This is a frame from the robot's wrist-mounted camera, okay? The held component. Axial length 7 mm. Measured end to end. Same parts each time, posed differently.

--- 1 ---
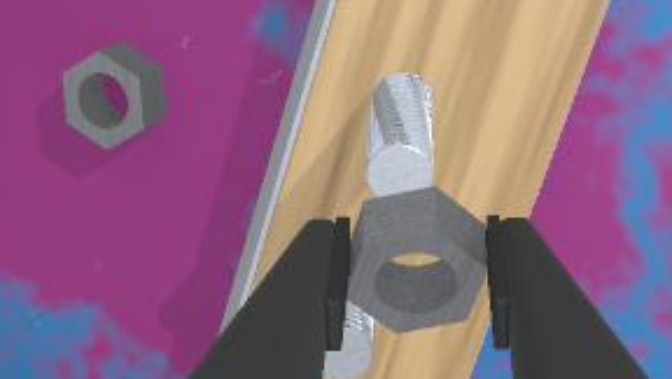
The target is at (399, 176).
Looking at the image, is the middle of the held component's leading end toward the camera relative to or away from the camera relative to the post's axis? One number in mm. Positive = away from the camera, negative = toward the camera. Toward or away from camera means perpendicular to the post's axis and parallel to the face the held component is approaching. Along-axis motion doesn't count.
+0.4

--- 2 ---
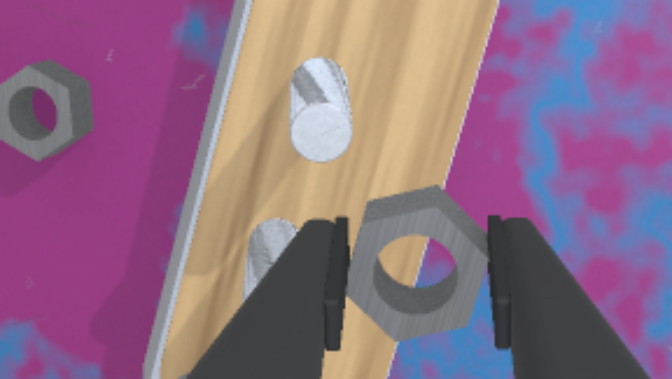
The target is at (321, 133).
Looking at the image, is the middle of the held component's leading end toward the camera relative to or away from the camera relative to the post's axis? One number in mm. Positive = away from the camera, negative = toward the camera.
+4.7

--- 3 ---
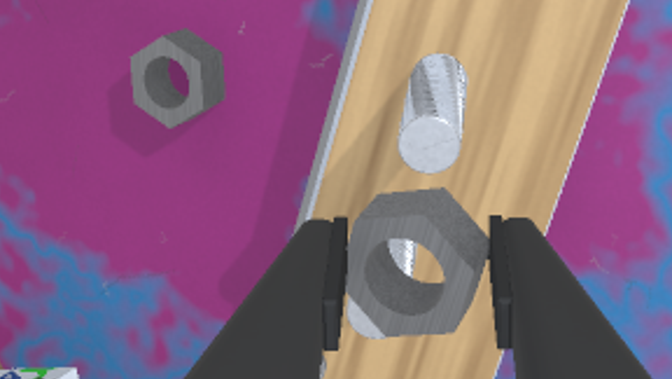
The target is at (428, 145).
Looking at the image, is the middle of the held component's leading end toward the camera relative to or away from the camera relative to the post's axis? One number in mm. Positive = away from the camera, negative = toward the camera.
-0.2

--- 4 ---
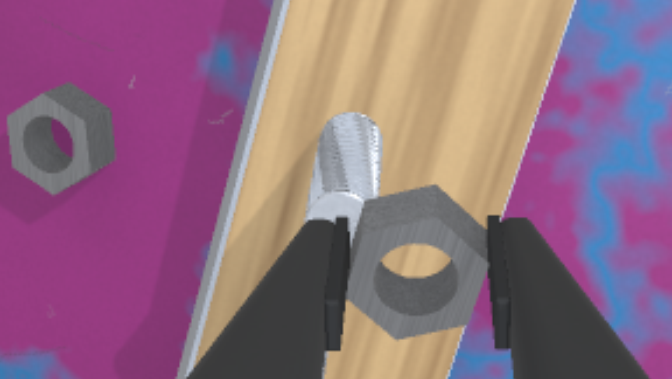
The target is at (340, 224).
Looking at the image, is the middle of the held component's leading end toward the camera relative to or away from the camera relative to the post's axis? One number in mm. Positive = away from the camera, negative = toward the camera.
-1.7

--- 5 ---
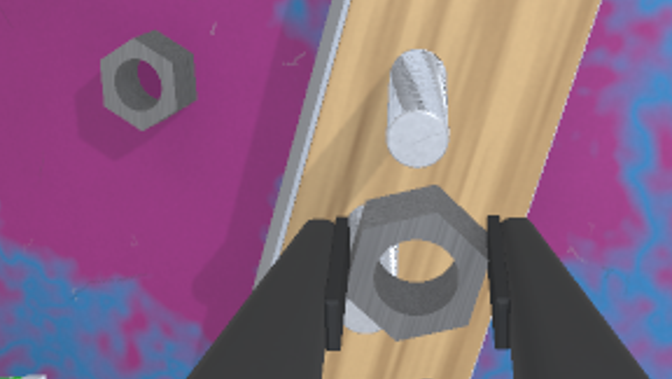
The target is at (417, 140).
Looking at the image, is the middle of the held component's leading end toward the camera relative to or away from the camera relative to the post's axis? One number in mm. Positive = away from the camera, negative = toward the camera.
0.0

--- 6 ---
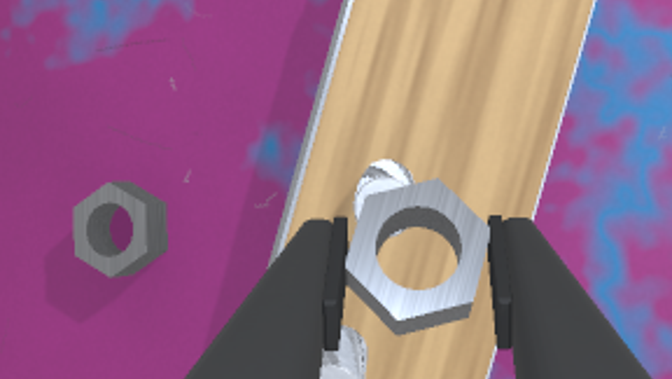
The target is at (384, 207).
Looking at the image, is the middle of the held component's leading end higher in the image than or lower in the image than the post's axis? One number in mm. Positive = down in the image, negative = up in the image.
+2.2
